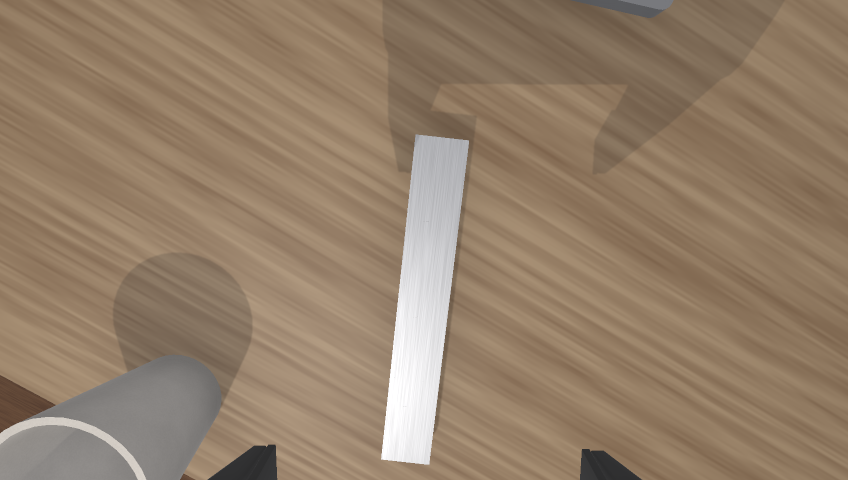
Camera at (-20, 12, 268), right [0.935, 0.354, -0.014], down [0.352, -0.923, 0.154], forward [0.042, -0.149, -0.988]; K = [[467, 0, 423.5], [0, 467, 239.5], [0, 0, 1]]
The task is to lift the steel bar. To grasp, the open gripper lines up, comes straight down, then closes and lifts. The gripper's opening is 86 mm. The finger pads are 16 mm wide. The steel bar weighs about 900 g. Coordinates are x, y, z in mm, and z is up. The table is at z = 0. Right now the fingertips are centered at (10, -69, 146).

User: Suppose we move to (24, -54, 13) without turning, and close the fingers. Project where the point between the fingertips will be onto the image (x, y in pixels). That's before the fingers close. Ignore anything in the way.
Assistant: (462, 304)

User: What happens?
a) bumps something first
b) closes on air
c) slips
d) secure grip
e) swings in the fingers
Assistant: d

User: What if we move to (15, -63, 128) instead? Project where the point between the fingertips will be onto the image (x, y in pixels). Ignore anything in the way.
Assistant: (451, 425)

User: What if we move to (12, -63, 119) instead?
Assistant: (441, 409)

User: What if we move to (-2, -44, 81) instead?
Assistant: (424, 309)
